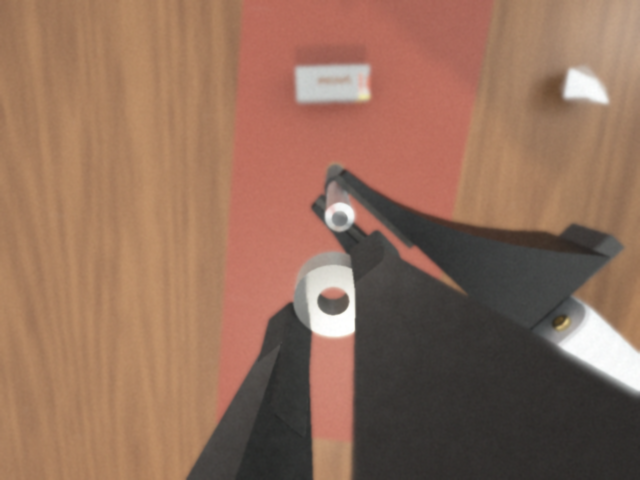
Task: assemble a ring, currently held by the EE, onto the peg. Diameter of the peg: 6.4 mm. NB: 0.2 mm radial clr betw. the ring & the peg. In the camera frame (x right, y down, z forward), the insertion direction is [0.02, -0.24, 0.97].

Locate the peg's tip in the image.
(339, 218)

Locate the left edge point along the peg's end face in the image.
(331, 218)

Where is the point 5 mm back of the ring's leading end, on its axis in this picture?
(333, 296)

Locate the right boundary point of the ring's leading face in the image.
(370, 283)

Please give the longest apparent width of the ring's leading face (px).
74 px

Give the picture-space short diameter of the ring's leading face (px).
66 px

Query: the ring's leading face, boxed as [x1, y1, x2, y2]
[295, 251, 370, 317]

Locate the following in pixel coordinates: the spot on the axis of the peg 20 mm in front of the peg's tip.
(341, 241)

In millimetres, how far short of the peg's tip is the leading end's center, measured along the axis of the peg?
Unclear from nearly end-on: probably 0 to 5 mm. A look from the side would help.

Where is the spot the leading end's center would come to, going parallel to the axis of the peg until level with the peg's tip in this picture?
(332, 283)

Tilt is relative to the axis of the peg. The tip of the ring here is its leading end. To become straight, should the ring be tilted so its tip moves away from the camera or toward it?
It should be tilted so its tip moves away from the camera.

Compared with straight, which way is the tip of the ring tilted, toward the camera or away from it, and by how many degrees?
Toward the camera, 7°

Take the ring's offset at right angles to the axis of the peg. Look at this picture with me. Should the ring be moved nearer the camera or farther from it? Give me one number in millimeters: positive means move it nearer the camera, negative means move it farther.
+15 mm

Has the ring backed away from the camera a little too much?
Yes

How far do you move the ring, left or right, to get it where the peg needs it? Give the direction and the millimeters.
2 mm right
